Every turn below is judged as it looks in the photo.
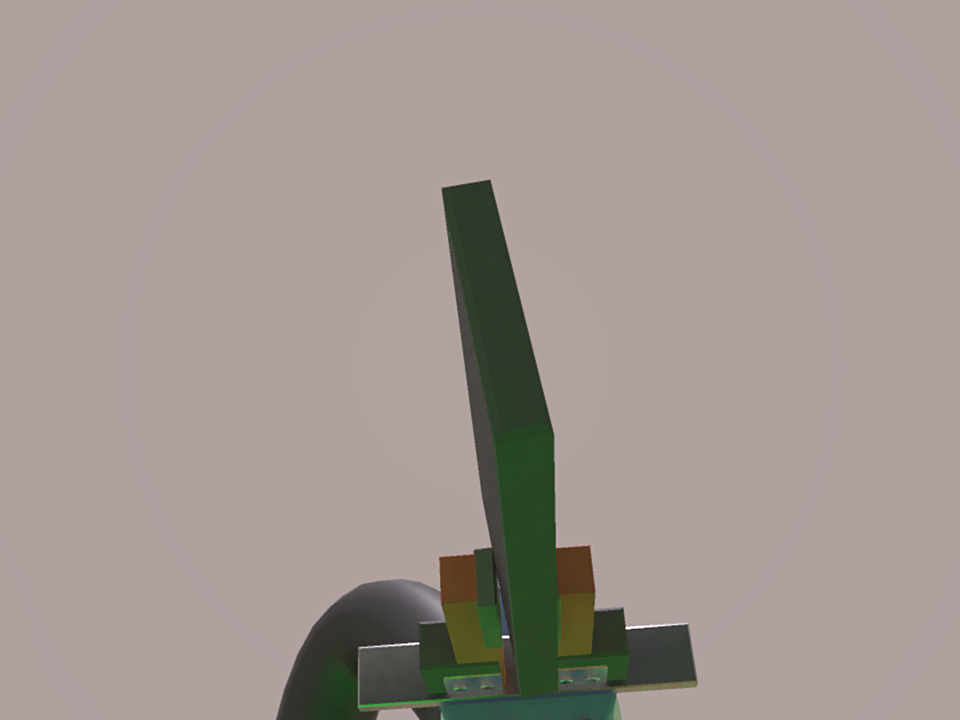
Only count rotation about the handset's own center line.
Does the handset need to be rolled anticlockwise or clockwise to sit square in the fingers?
clockwise

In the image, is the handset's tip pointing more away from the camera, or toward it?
toward
